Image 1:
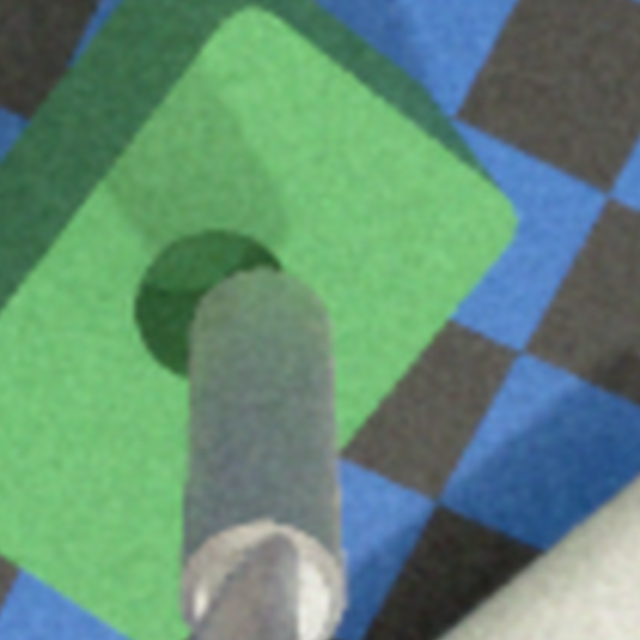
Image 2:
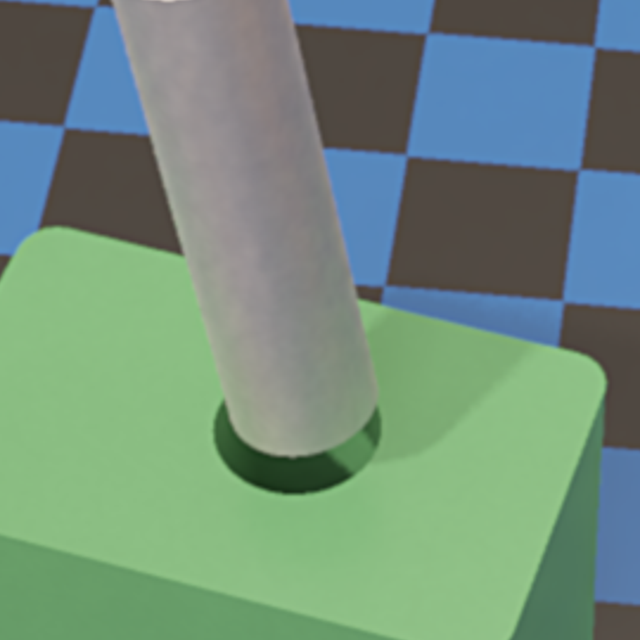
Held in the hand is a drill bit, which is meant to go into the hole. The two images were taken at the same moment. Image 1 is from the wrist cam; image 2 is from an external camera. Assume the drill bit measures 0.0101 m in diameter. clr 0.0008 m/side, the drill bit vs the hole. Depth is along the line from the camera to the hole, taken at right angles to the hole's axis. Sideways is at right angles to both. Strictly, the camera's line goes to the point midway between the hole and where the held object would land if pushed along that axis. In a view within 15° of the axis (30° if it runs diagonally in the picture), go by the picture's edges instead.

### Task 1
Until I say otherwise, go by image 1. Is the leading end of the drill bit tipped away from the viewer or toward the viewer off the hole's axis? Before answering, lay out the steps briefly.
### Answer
Leading end at (261, 329)
30 mm back along its center line: (261, 519)
If it were straight, that would be at (323, 474)
The difference has a component of 21.3 px away from the viewer
At about 14.52 px/mm, that's 21.3 / 14.52 = 1.5 mm
Its tail end leans asin(1.5 / 30) = 3° that way, so its leading end points toward the viewer
Answer: toward
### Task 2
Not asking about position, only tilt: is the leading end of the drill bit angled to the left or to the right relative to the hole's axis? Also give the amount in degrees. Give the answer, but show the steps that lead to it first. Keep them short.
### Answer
Leading end at (261, 329)
30 mm back along its center line: (261, 519)
If it were straight, that would be at (323, 474)
The difference has a component of 73.6 px to the left
At about 15.75 px/mm, that's 73.6 / 15.75 = 4.7 mm
Its tail end leans asin(4.7 / 30) = 9° that way, so its leading end points to the right
Answer: right, 9 degrees
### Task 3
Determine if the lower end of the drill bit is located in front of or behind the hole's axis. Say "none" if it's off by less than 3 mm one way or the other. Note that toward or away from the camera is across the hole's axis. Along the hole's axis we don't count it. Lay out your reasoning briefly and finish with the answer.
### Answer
Image 1: leading end at (261, 329), hole at (213, 307)
Image 2: leading end at (306, 410), hole at (297, 428)
Let g be the gap along the axis, d the offset away from image 1's camera, and s the offset to the right in image 1
s ≈ 2.6 mm
In image 1 it looks 2.7 mm out along the axis: 0.32 g + 0.95 d - 0.02 s = 2.7
In image 2 it looks 1.1 mm out along the axis: 0.62 g - 0.47 d - 0.63 s = 1.1
Solving: g = 5.3 mm, d = 1.1 mm
Answer: none
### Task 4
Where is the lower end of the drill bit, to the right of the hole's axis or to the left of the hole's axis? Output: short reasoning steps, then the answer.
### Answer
Leading end at (261, 329), hole at (213, 307)
Gap along the axis ≈ 5.3 mm
Pushed straight in, it lands at (252, 306)
Its miss has a component of 35.9 px to the right
Scale that way ≈ 13.64 px/mm
Offset = 35.9 / 13.64 = 2.6 mm
Answer: right
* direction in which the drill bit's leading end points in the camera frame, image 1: [0.00, -0.55, 0.84]
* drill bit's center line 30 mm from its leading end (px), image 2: (220, 75)
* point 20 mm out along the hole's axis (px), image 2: (284, 235)
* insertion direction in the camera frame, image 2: [-0.01, 0.64, 0.77]
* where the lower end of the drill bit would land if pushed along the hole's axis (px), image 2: (309, 458)
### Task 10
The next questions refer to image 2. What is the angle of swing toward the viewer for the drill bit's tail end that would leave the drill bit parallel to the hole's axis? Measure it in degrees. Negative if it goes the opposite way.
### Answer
6
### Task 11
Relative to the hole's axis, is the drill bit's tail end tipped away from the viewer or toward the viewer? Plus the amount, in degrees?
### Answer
away, 6 degrees
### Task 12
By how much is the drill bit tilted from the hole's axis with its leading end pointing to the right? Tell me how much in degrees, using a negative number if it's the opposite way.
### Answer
8
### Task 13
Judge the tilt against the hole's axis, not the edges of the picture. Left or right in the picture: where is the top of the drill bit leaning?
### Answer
Left
